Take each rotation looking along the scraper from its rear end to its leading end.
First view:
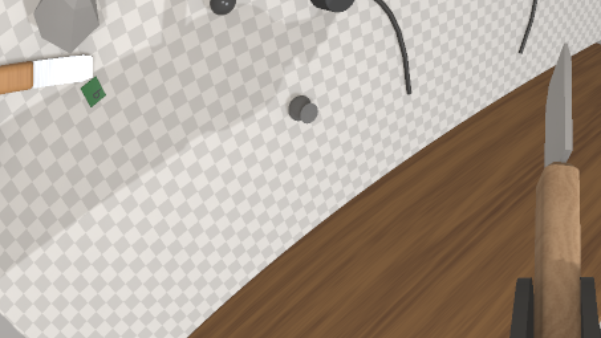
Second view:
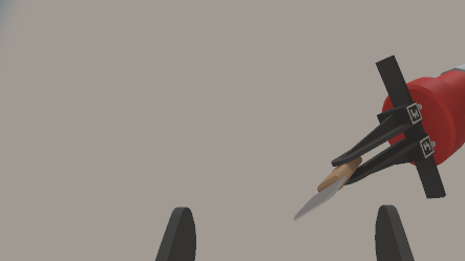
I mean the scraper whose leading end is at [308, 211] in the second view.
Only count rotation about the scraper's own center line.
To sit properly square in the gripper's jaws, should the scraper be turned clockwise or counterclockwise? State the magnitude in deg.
13.7° counterclockwise
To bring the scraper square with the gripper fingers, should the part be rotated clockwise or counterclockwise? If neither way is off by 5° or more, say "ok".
Counterclockwise
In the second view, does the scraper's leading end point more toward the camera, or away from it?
Toward
